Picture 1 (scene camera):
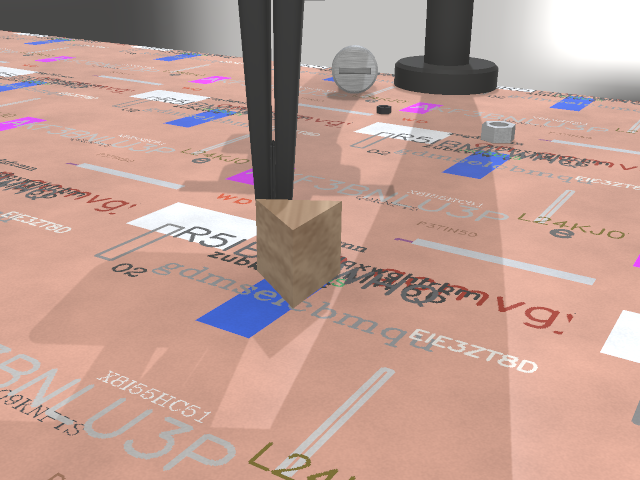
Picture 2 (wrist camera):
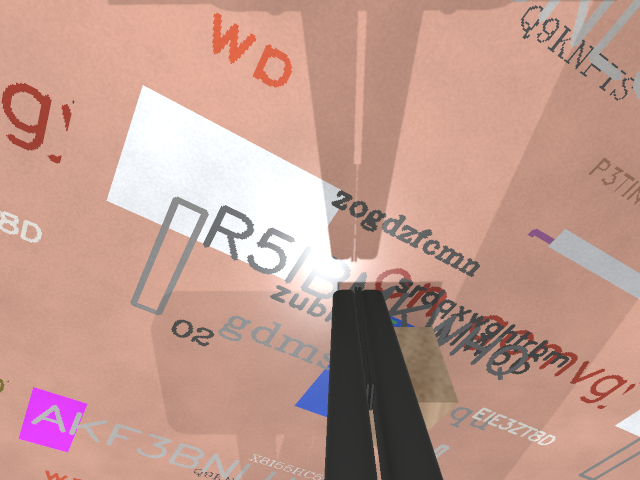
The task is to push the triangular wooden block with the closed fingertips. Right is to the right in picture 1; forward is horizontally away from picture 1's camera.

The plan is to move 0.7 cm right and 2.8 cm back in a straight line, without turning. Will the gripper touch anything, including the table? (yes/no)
yes
